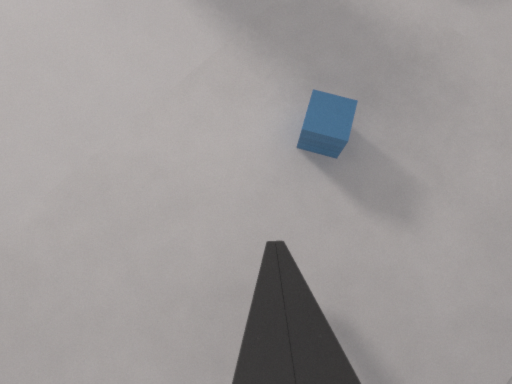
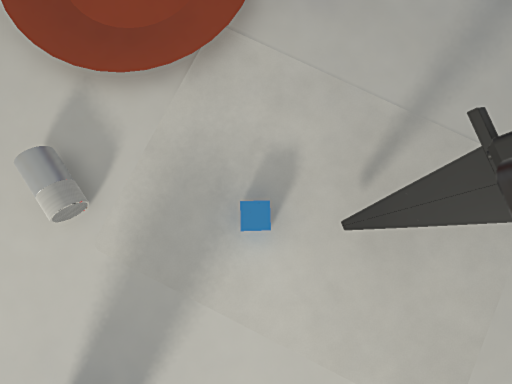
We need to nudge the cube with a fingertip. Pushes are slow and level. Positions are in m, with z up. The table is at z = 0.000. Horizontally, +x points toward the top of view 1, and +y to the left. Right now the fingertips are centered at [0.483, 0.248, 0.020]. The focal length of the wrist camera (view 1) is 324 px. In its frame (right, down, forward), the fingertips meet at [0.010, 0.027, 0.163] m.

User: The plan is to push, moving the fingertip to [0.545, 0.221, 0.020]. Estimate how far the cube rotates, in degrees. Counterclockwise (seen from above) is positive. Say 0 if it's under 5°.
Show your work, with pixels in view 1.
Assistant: The push goes from [274, 245] to [322, 132].
In view 1, it goes mostly up.
The center of mass is at [325, 125]. Projected to the push's height, it's at [328, 119].
The push's line passes through the center of mass.
Pushing up, through the center of mass, slides it with almost no turn.
Answer: 0

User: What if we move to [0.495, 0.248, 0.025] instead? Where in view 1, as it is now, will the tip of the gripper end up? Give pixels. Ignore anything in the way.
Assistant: [275, 220]
